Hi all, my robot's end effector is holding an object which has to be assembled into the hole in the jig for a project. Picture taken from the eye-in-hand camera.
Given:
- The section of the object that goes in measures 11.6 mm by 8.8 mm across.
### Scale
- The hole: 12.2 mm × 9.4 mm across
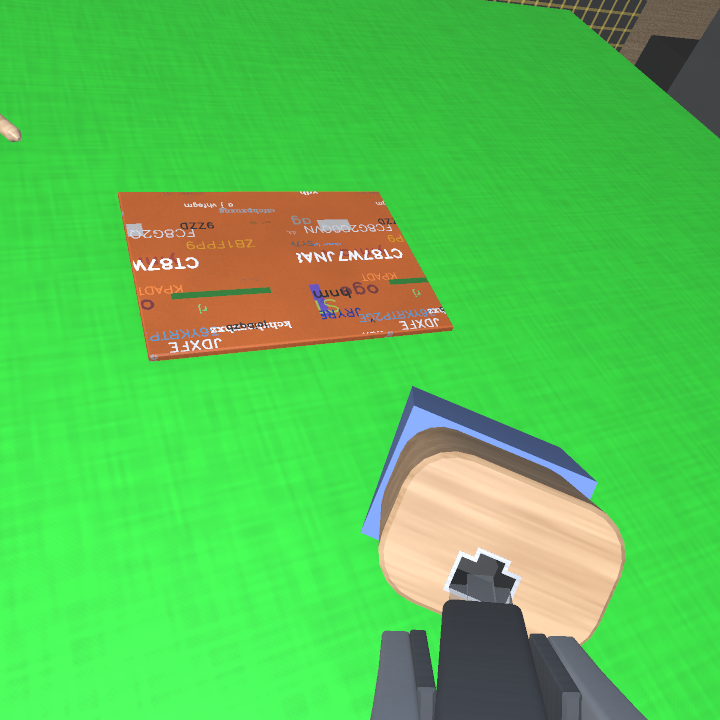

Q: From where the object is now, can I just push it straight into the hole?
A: No. Tilt the object's back end 5 degrees to the right and 4 degrees further from the camera, pivoting on its leading end. Roll it 21 degrees clockwise, as seen from its back end. Move the object 1.8 mm to the right. Then slide it straight in.
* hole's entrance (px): [482, 583]
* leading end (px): [479, 602]
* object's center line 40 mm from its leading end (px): [487, 713]
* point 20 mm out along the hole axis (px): [497, 626]
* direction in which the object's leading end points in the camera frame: [0.15, 0.00, 0.99]
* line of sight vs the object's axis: 21 degrees
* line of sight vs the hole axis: 23 degrees
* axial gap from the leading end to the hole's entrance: 7.8 mm
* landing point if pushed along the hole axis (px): [474, 586]
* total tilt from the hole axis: 6 degrees
